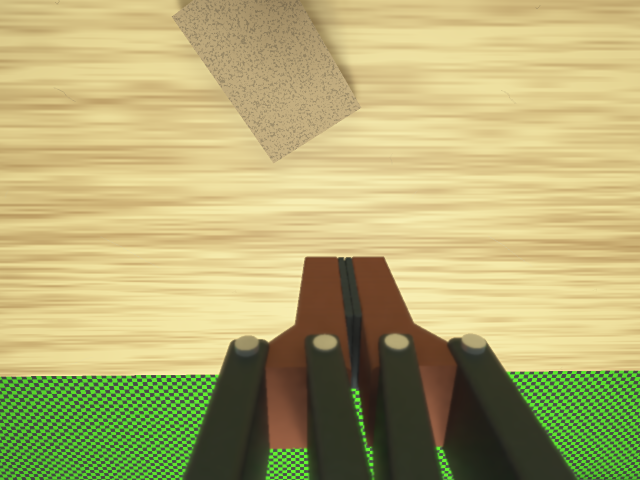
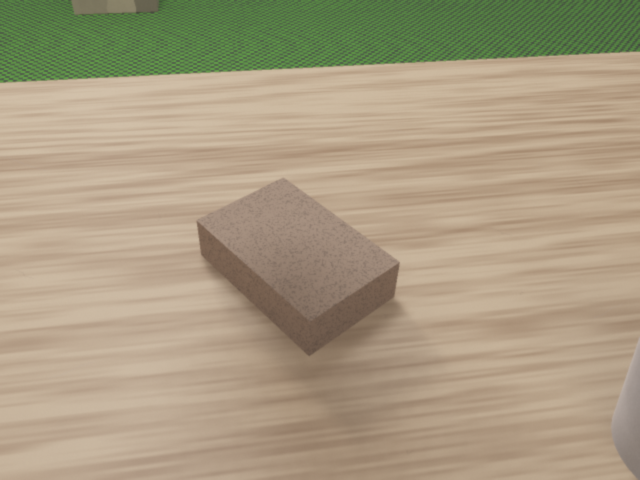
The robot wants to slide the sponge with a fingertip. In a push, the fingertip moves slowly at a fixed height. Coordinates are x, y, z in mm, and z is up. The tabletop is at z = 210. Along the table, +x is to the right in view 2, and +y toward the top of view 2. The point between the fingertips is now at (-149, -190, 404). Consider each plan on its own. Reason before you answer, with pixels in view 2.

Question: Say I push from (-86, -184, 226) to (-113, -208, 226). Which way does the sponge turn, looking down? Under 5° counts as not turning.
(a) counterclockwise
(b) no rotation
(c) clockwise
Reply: Center of mass: (295, 258)
Path: (336, 202) to (290, 227)
Looking along the push, its line passes 19 mm right of the center of mass.
Pushing on the right turns it counterclockwise.
Answer: a

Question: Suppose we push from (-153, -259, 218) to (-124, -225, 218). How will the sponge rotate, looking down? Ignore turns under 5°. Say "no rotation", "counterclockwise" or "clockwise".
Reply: Center of mass: (295, 258)
Path: (213, 301) to (271, 257)
Looking along the push, its line passes 15 mm left of the center of mass.
Pushing on the left turns it clockwise.
Answer: clockwise
